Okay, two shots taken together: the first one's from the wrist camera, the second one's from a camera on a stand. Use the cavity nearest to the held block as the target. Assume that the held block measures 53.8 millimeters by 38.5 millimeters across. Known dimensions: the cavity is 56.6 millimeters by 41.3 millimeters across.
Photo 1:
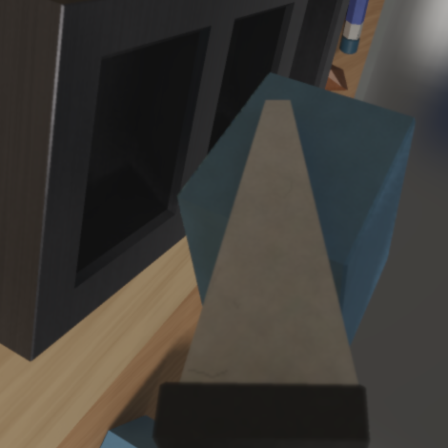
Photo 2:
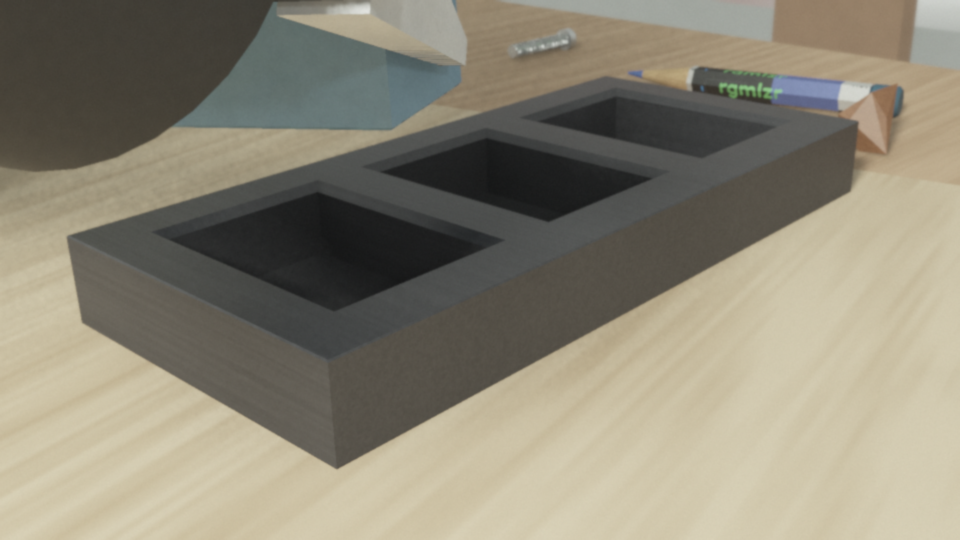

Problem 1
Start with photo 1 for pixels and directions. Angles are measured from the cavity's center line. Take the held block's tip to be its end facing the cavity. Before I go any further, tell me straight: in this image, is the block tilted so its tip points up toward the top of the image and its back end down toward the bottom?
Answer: No

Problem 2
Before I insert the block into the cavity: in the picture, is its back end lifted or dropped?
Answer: Lifted

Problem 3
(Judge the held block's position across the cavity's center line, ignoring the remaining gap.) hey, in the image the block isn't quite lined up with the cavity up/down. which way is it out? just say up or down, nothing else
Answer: down

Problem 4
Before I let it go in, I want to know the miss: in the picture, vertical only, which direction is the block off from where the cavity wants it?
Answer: Down

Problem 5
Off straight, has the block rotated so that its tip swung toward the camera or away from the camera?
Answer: Away from the camera

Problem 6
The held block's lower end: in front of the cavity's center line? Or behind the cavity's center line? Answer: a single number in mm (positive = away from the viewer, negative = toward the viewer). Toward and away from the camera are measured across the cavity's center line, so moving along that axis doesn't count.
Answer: -3.1

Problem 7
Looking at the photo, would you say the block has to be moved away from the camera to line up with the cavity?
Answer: Yes

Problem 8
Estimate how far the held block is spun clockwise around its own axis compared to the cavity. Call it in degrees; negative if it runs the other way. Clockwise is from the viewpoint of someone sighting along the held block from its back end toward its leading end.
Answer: -26

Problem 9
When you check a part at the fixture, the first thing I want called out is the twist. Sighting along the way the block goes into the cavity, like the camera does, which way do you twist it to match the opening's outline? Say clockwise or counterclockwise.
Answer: clockwise
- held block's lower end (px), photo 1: (234, 206)
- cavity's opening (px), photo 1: (146, 151)
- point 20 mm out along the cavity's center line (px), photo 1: (212, 181)
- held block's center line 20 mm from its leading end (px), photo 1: (312, 237)
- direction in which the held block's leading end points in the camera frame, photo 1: [-0.89, -0.31, 0.32]
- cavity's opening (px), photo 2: (324, 236)
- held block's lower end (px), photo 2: (299, 105)
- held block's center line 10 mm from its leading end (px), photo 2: (293, 53)
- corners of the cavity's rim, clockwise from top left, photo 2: (164, 231), (316, 183), (492, 240), (335, 305)
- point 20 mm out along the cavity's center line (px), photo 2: (317, 143)
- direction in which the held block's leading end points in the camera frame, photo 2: [0.06, 0.93, 0.36]
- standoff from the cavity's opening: 28.9 mm
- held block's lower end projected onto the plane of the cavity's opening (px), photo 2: (311, 243)
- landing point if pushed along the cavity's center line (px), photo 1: (134, 161)
